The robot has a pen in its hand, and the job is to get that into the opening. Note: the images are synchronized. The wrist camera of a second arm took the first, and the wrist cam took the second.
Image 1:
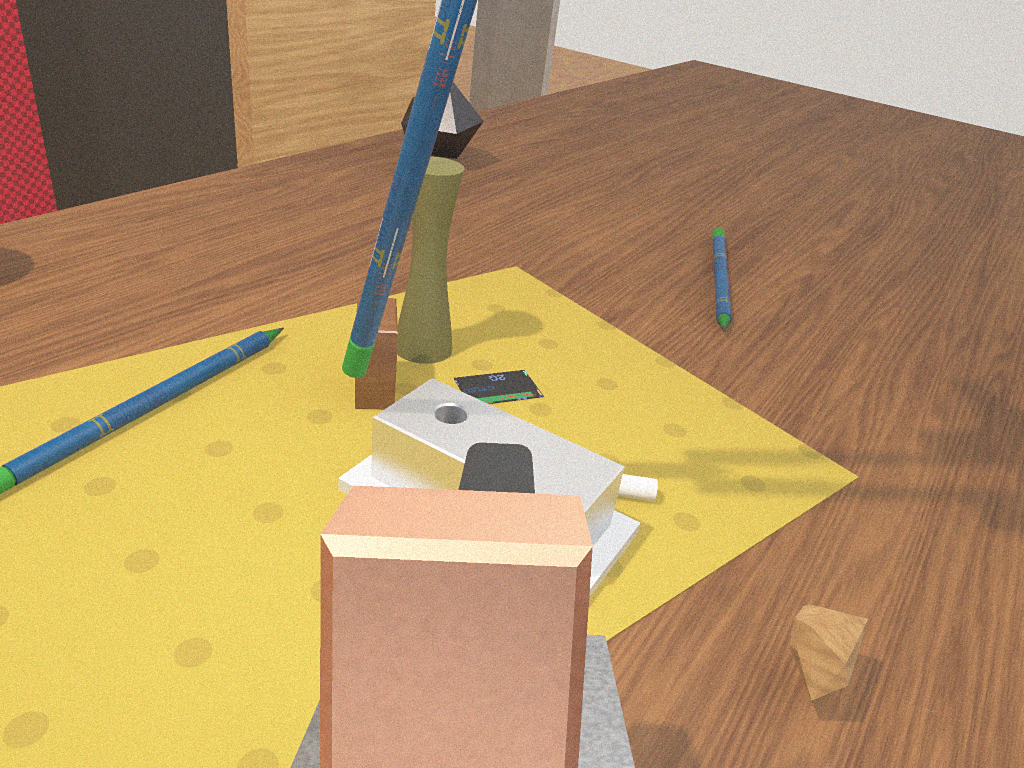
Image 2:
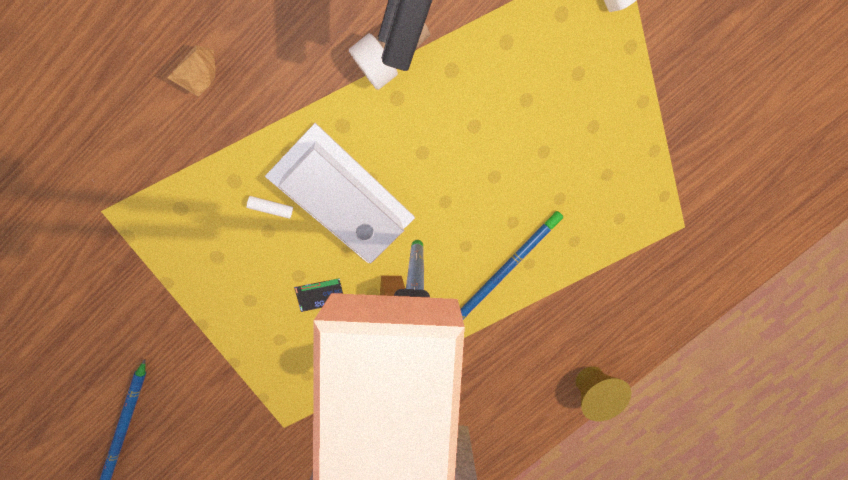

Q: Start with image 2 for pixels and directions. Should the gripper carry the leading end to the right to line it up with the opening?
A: no
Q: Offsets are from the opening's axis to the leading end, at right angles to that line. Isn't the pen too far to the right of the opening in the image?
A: Yes
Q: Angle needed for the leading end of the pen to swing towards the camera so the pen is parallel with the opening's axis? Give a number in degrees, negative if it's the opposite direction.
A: 14
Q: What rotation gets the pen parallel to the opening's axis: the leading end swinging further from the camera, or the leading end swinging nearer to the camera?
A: nearer
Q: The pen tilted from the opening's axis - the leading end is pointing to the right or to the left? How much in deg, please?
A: 7 degrees right
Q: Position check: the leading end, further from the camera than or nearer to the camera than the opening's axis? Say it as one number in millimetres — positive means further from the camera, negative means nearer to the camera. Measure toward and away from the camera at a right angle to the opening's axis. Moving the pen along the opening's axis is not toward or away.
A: 13.0
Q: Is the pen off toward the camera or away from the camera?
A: away from the camera
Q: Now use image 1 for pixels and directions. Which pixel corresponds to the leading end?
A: (353, 371)
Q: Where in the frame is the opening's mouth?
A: (450, 413)
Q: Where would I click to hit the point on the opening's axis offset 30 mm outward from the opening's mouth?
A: (458, 337)
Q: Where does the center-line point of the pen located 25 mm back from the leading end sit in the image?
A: (369, 313)
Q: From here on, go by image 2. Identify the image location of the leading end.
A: (417, 245)
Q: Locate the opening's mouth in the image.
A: (364, 232)
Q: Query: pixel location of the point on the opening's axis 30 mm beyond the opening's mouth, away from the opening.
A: (367, 250)
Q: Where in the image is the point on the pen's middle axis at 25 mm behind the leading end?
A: (416, 253)
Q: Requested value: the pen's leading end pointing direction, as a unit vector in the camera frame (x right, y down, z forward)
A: [0.01, -0.18, 0.98]
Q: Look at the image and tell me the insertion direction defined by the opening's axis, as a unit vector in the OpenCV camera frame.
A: [-0.17, -0.36, 0.92]
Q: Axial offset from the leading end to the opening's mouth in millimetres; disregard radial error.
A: 14.9 mm
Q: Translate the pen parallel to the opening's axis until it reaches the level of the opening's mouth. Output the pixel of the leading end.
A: (413, 236)
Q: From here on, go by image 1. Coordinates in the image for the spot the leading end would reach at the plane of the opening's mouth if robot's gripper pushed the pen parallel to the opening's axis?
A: (352, 408)
